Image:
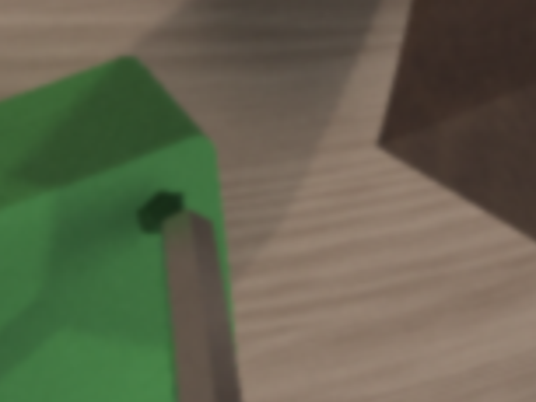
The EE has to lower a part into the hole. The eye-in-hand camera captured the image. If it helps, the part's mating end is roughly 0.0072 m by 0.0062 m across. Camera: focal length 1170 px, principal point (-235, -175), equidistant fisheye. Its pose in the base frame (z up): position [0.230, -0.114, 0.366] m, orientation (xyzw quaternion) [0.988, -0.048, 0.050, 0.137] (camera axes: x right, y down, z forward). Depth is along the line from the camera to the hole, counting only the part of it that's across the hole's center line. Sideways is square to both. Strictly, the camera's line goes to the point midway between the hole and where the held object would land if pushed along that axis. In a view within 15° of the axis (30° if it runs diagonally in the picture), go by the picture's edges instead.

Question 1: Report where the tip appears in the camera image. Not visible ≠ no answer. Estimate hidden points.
(185, 231)
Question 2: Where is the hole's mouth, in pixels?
(161, 212)
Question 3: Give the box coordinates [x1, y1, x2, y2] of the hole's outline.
[137, 190, 185, 234]
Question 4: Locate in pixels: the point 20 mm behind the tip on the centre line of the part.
(198, 327)
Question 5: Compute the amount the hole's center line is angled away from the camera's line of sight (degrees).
43.1°
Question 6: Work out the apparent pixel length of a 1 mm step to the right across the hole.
7.8
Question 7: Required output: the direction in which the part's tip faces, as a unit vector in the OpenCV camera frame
[0.25, -0.20, 0.95]
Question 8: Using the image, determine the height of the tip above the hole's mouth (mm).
9 mm
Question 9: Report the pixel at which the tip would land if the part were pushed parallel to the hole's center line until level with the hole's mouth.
(158, 193)
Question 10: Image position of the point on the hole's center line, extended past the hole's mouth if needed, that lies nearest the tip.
(189, 251)
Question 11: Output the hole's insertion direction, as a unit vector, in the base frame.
[0.00, 0.00, -1.00]
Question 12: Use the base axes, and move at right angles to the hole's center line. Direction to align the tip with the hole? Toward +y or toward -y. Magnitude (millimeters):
-y, 3 mm
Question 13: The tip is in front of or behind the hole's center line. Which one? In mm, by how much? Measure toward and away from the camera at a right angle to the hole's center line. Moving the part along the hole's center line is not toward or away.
In front, 3 mm
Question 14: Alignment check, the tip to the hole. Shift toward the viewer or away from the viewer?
Away
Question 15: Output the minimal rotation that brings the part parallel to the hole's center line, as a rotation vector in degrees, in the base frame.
[5, 20, 0]
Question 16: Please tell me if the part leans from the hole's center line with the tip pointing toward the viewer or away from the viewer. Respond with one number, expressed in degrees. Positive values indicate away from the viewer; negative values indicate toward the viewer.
15.5
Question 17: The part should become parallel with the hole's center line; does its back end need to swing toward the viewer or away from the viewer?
Away
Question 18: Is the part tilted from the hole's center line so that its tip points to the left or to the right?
Right
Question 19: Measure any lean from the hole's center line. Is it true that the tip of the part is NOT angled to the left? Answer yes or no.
yes
